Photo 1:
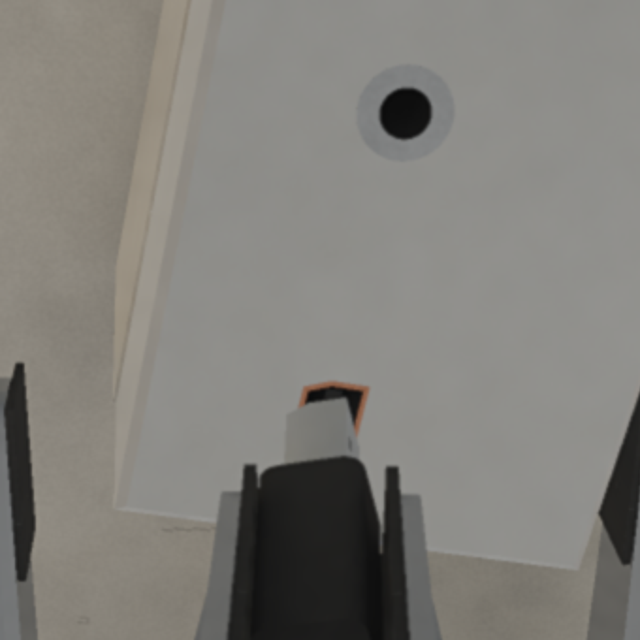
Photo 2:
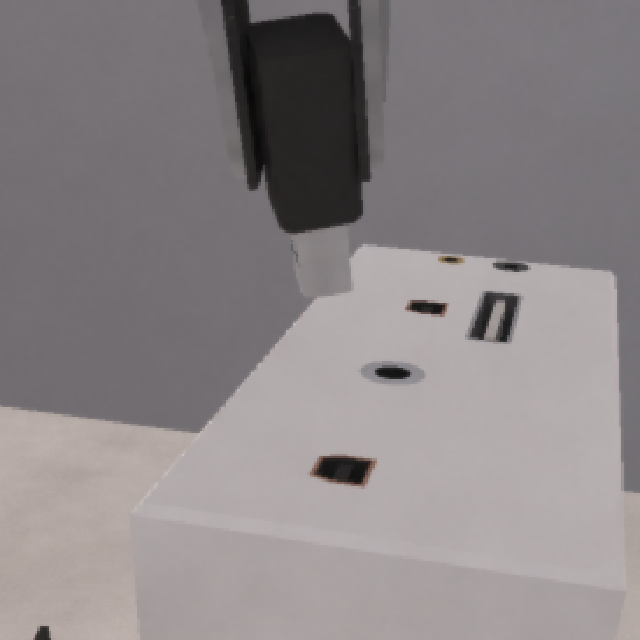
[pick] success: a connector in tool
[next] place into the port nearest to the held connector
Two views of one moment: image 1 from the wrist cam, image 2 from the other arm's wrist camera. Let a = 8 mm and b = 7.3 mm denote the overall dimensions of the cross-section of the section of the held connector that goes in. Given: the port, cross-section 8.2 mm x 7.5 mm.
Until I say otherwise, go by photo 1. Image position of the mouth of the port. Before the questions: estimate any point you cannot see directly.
(330,413)
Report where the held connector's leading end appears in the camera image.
(322,425)
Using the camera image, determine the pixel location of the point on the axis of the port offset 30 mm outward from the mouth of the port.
(360,530)
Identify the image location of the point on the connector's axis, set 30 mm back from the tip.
(318,627)
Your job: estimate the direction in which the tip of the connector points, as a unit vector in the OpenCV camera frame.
[0.01, -0.65, 0.76]
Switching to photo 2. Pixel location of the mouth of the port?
(342,469)
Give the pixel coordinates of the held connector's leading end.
(323,283)
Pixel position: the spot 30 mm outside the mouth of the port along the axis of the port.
(352,273)
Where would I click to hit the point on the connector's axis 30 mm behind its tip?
(300,74)
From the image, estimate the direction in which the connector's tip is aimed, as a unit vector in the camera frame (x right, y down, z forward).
[0.07, 0.68, 0.73]
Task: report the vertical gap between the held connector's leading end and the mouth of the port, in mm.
25.1 mm
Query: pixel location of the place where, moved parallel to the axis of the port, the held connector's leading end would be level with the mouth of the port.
(318,436)
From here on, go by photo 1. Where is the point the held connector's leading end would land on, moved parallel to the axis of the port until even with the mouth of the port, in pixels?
(300,337)
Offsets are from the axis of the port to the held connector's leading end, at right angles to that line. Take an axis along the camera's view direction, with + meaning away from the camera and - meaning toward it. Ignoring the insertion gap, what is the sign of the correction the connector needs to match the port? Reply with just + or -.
+
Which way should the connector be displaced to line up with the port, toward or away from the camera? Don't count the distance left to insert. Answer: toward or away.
away
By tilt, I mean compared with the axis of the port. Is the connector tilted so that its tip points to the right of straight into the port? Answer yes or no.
yes
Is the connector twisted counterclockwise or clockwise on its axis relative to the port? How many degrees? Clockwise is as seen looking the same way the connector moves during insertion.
Counterclockwise, 25°
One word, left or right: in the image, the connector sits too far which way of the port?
left
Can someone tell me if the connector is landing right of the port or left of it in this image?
It's landing left of it.
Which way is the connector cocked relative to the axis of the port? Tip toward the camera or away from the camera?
Toward
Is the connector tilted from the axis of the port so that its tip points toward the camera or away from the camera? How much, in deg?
Toward, 13°
